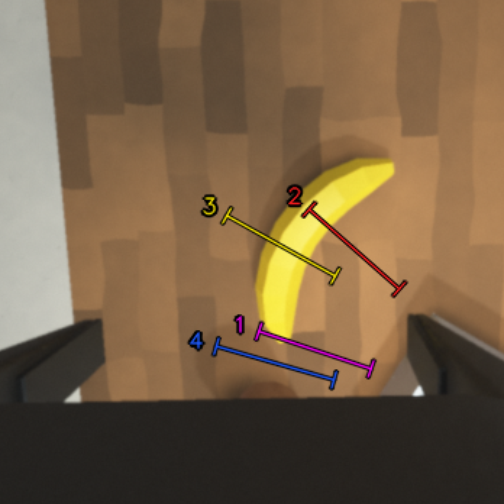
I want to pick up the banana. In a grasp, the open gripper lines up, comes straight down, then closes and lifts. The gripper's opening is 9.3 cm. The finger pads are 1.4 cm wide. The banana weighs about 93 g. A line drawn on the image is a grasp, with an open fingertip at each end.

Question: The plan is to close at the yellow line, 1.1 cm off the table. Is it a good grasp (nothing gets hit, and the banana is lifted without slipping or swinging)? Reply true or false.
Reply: true
